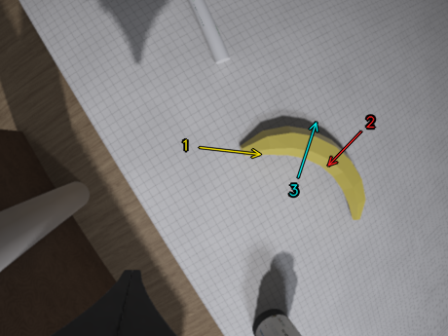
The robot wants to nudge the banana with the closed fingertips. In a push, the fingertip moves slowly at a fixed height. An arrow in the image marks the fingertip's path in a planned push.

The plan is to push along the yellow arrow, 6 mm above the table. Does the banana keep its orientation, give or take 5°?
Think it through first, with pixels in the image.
The push goes from (199, 147) to (260, 154).
In the image, it goes mostly right.
The center of mass is at (321, 161).
The push's line passes through the center of mass.
Pushing right, through the center of mass, slides it with almost no turn.
Answer: Yes.
